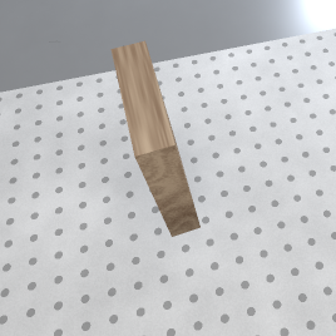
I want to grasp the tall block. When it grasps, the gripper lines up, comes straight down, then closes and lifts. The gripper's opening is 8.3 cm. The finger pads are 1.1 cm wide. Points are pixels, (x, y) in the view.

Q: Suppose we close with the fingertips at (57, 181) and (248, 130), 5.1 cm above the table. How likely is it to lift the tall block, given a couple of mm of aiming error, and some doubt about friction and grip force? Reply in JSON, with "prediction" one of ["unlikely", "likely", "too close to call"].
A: {"prediction": "likely"}
